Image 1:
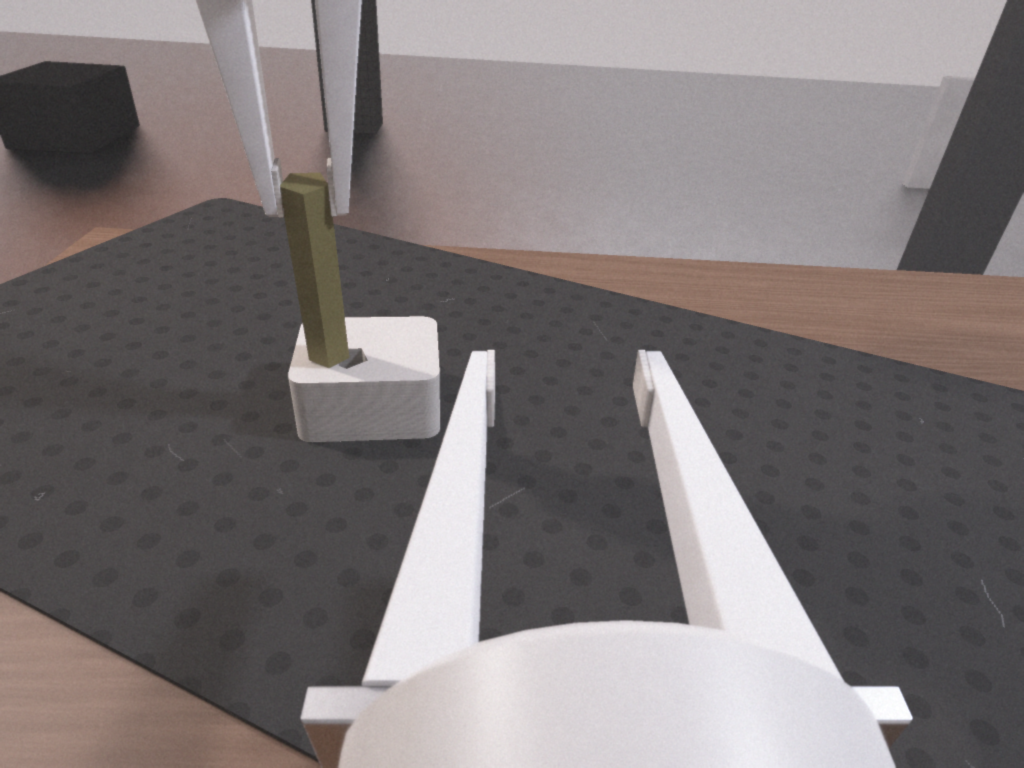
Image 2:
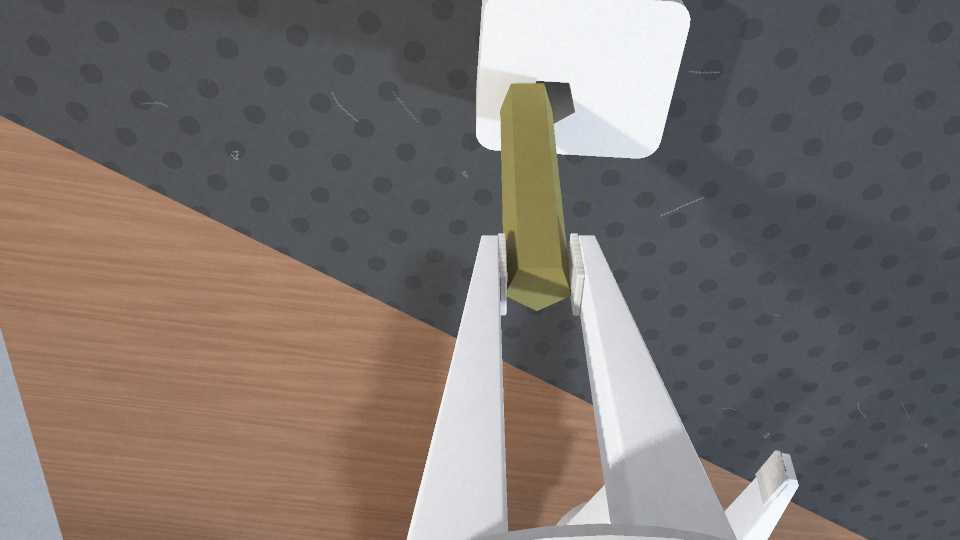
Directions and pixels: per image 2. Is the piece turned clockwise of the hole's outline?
No.
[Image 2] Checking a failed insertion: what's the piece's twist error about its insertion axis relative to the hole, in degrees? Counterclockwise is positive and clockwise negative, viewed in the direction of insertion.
3.8°
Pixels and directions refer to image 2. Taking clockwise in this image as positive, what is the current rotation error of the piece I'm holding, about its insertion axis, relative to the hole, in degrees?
-3.8°
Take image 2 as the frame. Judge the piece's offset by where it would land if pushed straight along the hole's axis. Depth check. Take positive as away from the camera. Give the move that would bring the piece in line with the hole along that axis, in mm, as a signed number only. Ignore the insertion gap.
+2.1
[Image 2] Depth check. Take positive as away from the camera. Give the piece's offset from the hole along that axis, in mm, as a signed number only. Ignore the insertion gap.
-2.1
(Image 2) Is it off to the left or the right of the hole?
left
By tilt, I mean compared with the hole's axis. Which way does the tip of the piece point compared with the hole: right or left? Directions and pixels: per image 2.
Right
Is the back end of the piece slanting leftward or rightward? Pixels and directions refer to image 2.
It slants leftward.
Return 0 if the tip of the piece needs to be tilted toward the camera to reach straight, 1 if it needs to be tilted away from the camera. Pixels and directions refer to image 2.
1
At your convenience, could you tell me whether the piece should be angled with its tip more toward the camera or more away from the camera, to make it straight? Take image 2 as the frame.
Away
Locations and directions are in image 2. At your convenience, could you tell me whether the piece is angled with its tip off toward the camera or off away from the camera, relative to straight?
Toward
